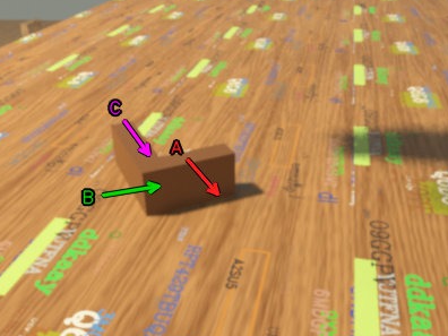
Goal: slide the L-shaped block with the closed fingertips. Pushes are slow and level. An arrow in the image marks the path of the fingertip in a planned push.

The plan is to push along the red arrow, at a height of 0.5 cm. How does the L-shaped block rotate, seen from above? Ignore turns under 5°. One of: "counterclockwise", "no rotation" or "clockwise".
clockwise
